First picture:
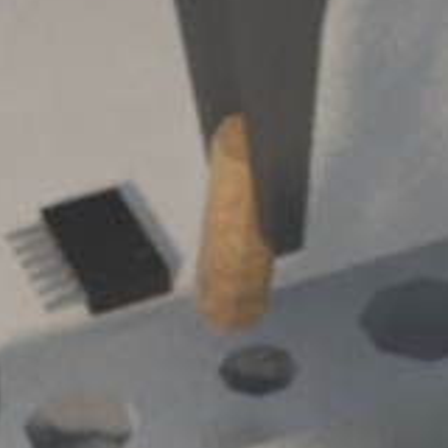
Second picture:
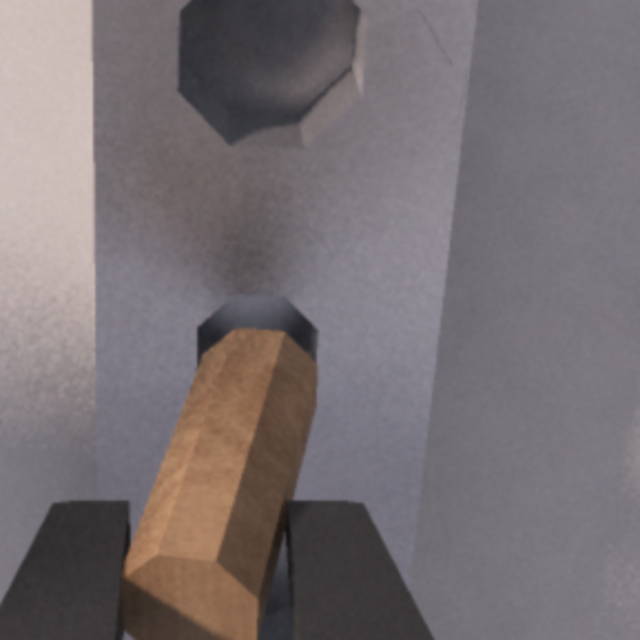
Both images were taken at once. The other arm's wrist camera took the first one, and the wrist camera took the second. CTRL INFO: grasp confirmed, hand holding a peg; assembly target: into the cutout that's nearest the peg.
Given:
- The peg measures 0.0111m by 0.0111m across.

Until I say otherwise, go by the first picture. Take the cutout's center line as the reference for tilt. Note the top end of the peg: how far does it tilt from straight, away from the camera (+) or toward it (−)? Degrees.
-8.2°
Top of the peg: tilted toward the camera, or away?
Toward
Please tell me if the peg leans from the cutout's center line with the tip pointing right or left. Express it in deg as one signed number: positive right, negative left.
-9.7
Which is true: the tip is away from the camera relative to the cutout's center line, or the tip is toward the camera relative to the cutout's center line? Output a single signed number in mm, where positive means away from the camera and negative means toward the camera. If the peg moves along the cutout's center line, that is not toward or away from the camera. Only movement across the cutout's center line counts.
-1.6
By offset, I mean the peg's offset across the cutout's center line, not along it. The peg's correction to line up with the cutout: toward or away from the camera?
Away
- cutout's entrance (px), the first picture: (258, 369)
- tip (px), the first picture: (229, 304)
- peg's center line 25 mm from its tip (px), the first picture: (246, 190)
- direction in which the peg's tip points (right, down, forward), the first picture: [-0.13, 0.65, 0.75]
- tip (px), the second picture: (260, 380)
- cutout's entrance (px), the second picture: (256, 351)
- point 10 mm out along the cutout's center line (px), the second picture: (259, 392)
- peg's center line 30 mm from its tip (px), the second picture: (199, 573)
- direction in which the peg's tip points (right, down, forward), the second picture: [0.19, -0.60, 0.78]
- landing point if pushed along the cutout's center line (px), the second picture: (255, 315)
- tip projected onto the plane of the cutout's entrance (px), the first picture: (236, 378)
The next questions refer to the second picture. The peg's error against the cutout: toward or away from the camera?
Toward
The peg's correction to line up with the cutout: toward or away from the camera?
Away
